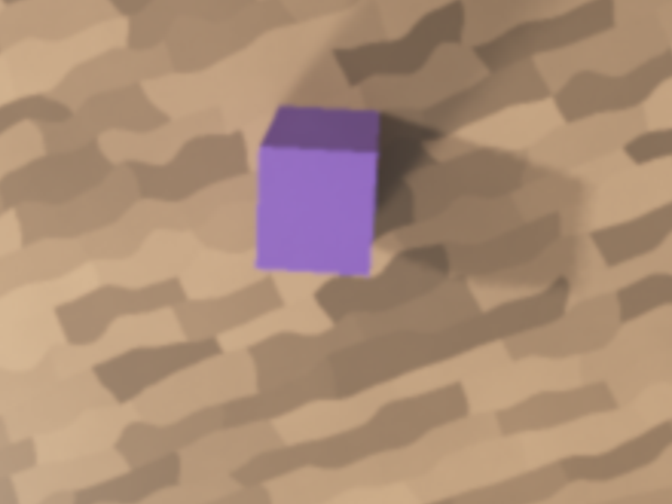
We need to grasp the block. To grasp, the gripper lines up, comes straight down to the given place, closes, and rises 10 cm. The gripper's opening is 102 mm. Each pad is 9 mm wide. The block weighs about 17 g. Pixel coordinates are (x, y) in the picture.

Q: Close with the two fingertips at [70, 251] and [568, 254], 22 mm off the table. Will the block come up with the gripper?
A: Yes
